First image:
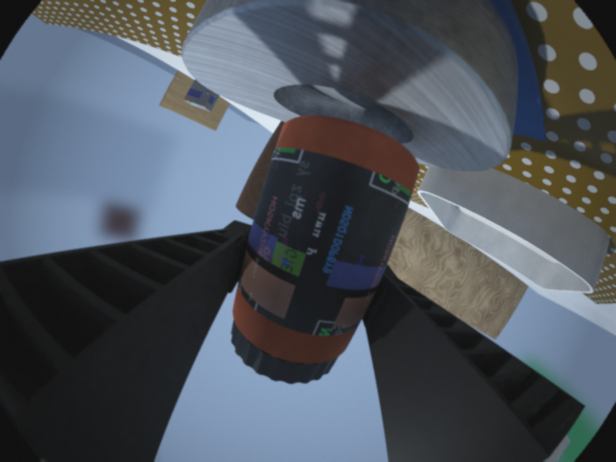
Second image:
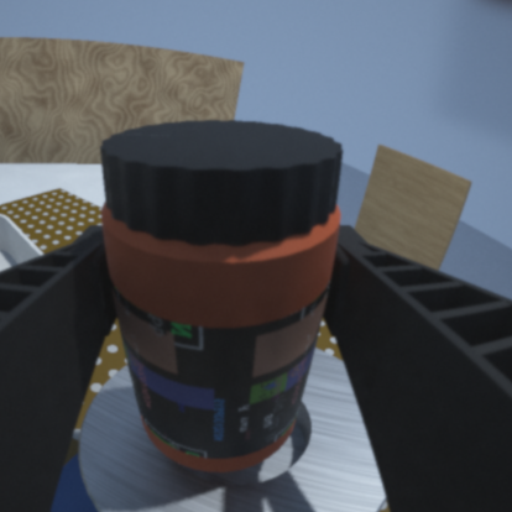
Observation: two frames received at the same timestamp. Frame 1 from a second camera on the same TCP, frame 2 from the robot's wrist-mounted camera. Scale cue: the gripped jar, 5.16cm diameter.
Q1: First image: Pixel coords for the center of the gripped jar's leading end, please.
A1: [352, 144]
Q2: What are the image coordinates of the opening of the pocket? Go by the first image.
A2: [342, 117]
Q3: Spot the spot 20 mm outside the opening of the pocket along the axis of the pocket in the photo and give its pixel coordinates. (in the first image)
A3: [326, 167]
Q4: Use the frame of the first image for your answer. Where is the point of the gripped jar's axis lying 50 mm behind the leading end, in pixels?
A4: [310, 270]
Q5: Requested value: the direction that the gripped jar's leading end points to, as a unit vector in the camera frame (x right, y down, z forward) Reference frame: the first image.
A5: [0.31, -0.94, -0.18]
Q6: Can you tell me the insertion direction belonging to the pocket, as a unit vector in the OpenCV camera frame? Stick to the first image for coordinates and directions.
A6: [0.30, -0.91, -0.27]
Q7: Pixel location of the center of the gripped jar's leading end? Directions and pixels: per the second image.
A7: [218, 407]
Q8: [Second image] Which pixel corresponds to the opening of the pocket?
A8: [236, 422]
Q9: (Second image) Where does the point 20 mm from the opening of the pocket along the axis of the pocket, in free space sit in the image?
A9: [238, 384]
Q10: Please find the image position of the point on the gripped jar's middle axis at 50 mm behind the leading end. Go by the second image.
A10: [220, 290]
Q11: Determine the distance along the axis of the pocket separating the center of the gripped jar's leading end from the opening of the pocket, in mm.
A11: 8.8 mm
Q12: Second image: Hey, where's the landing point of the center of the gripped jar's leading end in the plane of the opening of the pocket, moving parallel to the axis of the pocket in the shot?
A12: [218, 423]
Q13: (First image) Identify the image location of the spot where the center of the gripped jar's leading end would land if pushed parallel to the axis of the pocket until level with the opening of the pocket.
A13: [359, 123]
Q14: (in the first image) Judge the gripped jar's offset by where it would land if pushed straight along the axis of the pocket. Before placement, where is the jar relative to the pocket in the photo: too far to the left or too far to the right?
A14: It's too far to the right.
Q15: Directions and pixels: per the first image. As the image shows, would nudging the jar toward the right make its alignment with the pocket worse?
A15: Yes
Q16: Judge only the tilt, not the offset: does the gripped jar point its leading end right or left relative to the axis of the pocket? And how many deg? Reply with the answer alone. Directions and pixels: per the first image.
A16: 0°
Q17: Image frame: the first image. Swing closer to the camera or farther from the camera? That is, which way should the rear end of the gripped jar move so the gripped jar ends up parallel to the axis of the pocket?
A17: farther
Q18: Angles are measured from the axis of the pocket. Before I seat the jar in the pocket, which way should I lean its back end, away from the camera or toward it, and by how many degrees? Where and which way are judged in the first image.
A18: Away from the camera, by 6 degrees.
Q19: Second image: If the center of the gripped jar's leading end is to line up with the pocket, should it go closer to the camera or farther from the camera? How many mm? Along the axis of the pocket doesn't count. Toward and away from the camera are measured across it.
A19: farther, 0.6 mm
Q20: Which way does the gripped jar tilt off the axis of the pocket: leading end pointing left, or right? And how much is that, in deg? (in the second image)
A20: left, 1°
